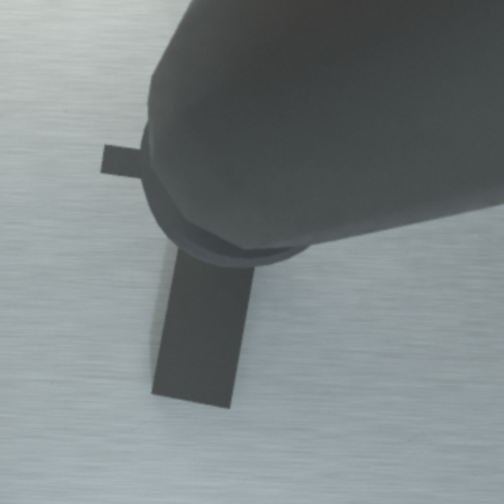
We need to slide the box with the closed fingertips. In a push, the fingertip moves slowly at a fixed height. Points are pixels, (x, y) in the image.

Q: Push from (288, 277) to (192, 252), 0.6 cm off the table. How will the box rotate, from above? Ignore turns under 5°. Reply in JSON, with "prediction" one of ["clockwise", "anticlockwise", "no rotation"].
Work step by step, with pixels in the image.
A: In the image, it goes mostly left.
The center of mass is at (203, 324).
The push's line passes above the center of mass.
Pushing left, above the center of mass, turns it counterclockwise.
Answer: {"prediction": "anticlockwise"}
